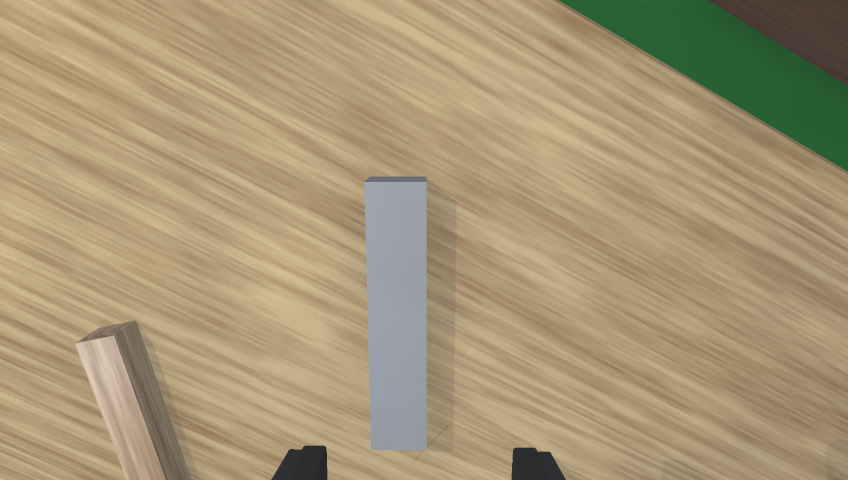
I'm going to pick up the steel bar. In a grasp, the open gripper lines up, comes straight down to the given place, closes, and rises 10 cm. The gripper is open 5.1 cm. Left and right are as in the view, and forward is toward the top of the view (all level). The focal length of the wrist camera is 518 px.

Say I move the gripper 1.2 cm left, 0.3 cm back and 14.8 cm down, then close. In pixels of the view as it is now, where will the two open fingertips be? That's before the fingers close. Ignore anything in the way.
(354, 306) and (445, 307)

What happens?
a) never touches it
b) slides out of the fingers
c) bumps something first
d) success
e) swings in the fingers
d
